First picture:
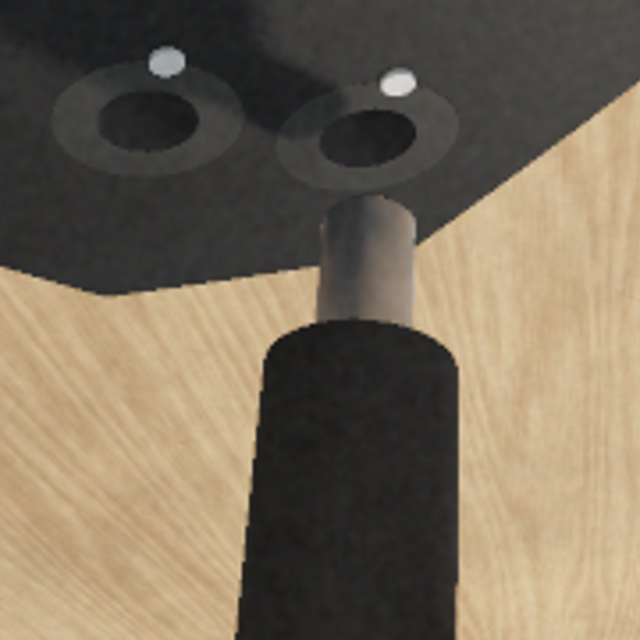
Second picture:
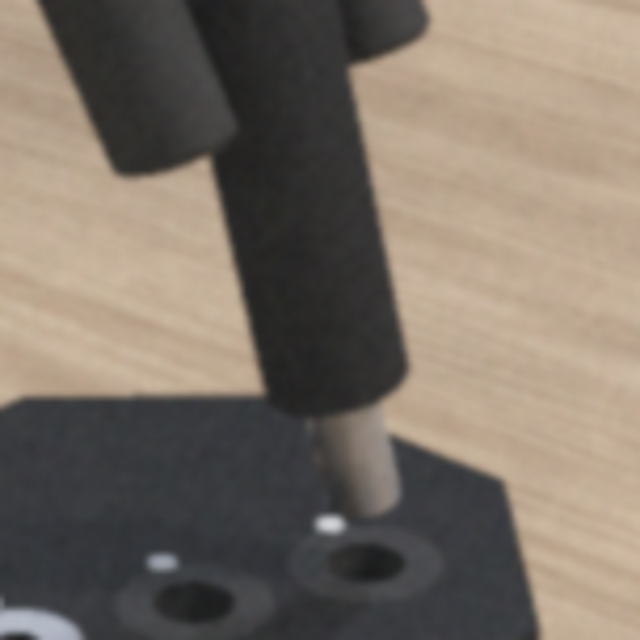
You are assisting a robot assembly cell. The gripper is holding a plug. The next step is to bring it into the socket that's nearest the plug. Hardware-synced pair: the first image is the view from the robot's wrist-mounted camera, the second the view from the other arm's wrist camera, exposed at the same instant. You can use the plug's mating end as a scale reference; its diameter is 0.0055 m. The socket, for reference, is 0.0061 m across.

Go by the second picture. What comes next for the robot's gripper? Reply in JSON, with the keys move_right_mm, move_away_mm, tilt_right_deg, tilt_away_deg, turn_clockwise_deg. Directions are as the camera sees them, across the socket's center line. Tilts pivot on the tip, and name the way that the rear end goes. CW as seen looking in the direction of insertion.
{"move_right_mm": 0.1, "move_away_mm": 0.8, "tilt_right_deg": 11, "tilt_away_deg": 4, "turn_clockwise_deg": 0}
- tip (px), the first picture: (369, 213)
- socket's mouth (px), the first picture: (367, 138)
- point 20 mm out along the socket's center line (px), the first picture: (422, 434)
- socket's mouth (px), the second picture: (365, 563)
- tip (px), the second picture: (364, 506)
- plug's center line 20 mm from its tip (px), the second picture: (312, 268)
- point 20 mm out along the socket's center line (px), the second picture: (370, 318)
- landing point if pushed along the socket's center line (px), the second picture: (363, 568)
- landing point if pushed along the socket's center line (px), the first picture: (357, 144)

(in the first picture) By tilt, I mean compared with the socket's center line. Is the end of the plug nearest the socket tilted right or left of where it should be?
right

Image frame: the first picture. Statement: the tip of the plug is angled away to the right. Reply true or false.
true
